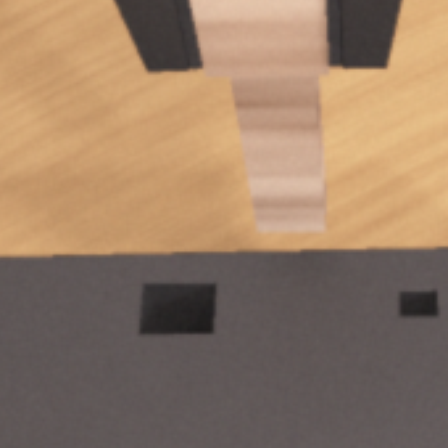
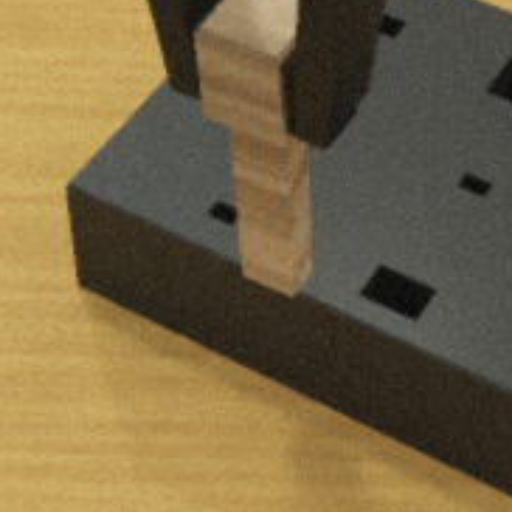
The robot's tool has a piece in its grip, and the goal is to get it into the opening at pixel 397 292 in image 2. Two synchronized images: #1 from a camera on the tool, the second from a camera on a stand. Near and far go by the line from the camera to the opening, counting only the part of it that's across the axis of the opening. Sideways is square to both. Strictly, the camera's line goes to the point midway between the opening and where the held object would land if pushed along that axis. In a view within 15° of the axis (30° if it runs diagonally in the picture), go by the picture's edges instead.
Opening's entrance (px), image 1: (177, 307)
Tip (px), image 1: (292, 212)
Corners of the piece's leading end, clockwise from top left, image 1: (260, 193), (326, 193), (325, 232), (257, 232)
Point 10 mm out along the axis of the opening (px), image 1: (165, 285)
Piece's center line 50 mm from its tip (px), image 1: (271, 34)
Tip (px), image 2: (277, 272)
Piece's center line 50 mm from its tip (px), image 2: (267, 106)
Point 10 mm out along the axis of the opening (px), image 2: (402, 262)
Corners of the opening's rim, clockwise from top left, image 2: (380, 264), (437, 289), (415, 320), (358, 294)
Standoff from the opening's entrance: 8 mm
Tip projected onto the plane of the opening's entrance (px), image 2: (277, 296)
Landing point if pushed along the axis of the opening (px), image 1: (296, 232)

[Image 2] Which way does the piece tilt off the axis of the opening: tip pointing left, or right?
Right

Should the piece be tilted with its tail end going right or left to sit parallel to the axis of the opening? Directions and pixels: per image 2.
Right

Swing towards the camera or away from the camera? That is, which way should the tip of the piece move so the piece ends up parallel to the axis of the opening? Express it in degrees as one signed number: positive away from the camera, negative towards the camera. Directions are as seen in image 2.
-2.1

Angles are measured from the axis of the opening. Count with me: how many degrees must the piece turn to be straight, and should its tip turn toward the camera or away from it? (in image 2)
2.1 degrees, toward the camera.

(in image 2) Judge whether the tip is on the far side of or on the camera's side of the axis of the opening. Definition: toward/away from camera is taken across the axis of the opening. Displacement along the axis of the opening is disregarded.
Camera's side

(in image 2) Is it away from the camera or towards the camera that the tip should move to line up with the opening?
Away

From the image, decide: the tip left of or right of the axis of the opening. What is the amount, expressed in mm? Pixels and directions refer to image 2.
Left, 27 mm
